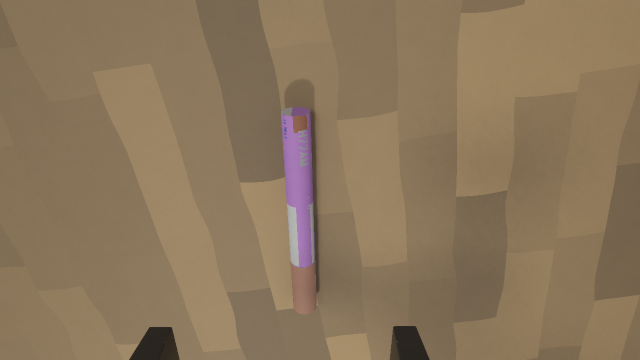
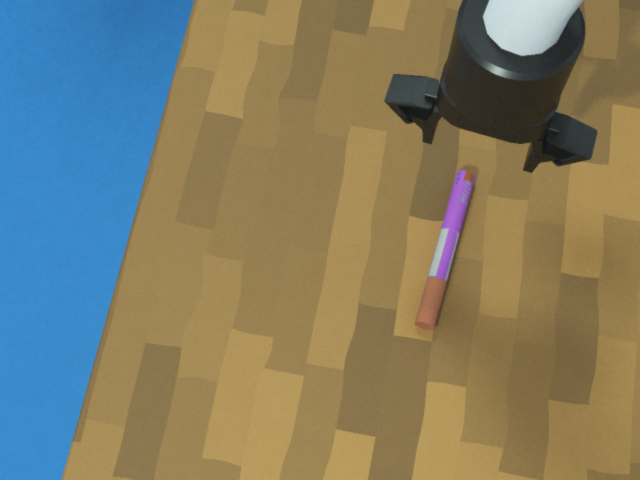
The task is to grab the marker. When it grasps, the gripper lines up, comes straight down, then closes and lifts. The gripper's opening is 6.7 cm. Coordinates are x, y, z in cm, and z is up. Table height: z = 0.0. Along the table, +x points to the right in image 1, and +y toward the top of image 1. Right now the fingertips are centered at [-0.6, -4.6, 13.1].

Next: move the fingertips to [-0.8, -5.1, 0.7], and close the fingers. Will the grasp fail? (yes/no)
no
